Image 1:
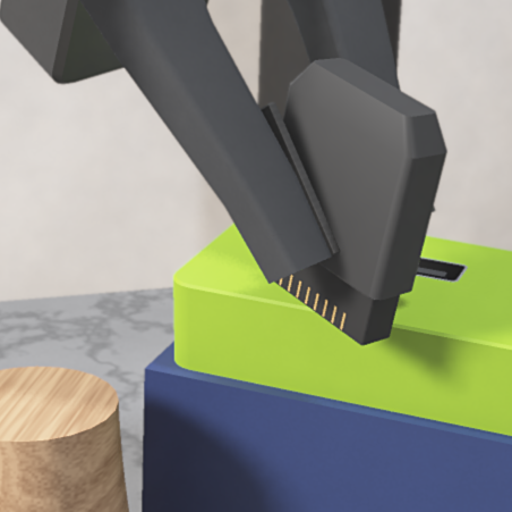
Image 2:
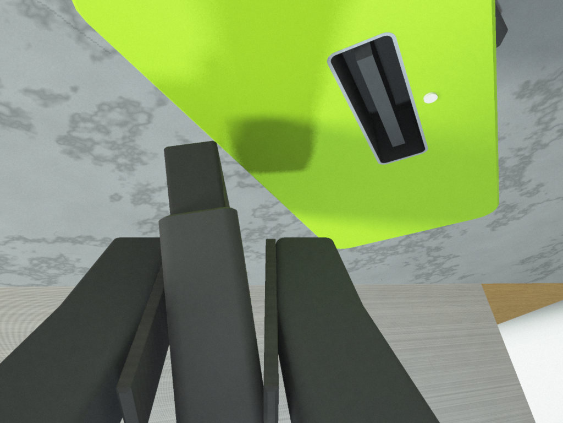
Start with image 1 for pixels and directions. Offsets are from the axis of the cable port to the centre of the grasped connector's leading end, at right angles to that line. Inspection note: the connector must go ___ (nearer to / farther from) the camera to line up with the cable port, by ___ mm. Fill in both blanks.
Farther from, 29.4 mm
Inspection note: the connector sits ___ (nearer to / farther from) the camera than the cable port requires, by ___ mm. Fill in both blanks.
Nearer to, 29.4 mm
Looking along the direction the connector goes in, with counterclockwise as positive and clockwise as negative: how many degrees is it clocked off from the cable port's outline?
-26.6°
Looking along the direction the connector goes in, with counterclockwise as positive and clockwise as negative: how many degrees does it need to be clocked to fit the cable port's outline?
26.6°
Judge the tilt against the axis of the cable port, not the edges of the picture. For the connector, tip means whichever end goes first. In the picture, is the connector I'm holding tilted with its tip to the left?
Yes
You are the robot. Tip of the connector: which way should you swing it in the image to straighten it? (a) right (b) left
a
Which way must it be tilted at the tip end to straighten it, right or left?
right
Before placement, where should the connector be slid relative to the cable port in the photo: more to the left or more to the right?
It should be slid more to the right.
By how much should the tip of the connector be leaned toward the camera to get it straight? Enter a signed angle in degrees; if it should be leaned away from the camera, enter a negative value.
2.1°
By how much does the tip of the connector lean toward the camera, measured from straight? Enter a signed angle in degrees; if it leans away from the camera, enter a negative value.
-2.1°
